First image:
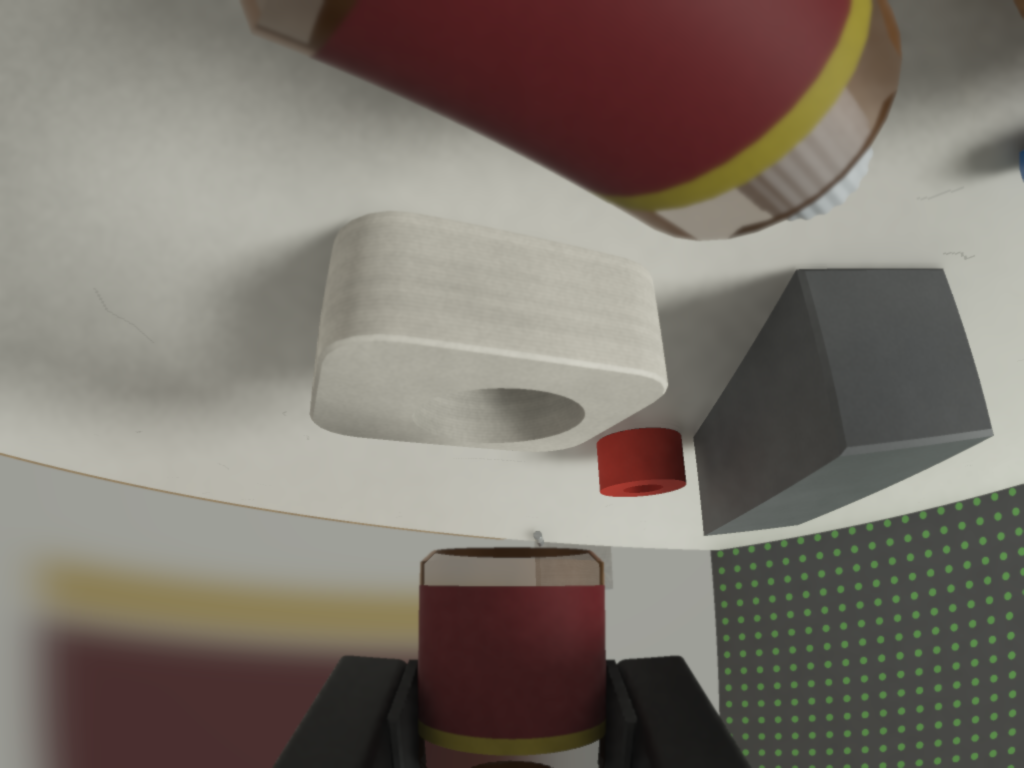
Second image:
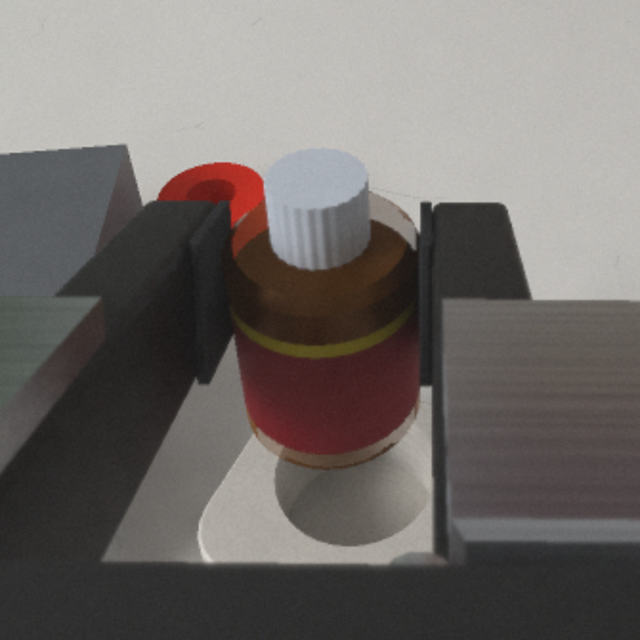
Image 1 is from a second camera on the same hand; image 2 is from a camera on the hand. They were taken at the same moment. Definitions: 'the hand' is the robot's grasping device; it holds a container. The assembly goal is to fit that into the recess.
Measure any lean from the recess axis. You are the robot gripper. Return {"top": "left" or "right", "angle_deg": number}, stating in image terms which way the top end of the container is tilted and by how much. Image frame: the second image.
{"top": "right", "angle_deg": 2}
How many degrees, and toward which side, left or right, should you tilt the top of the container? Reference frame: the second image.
2 degrees, left
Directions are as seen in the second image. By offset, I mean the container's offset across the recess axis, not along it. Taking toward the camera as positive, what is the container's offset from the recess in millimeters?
3 mm
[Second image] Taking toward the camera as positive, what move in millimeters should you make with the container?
-3 mm
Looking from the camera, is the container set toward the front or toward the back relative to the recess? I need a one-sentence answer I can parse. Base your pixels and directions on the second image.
It is set toward the front.
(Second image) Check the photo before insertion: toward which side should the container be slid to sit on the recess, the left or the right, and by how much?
The right, 2 mm
